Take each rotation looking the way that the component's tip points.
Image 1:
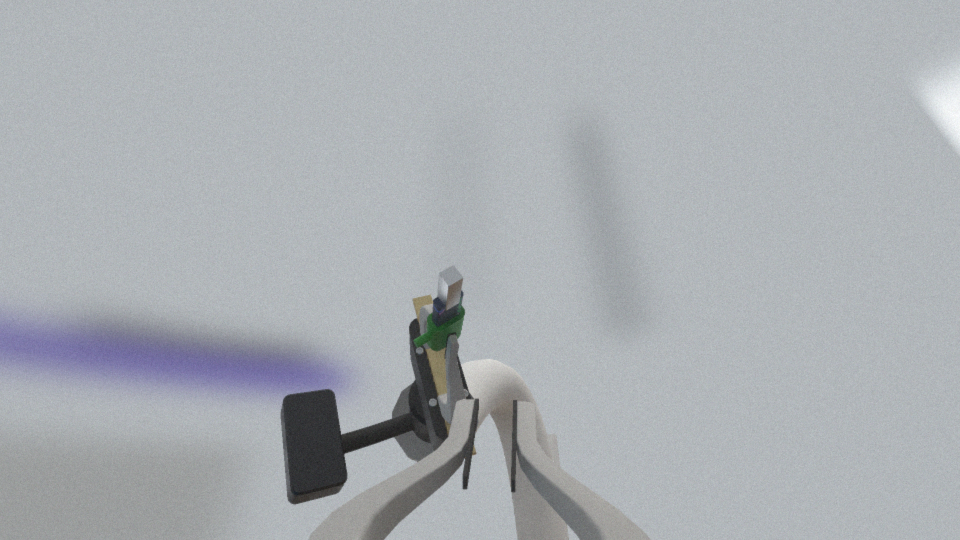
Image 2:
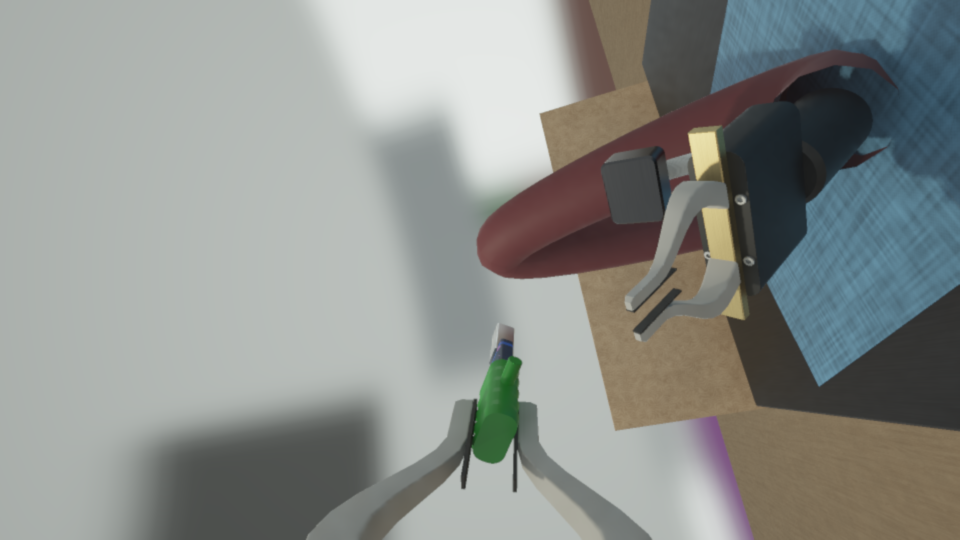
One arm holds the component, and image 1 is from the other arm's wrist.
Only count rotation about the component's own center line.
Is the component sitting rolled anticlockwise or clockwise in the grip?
clockwise
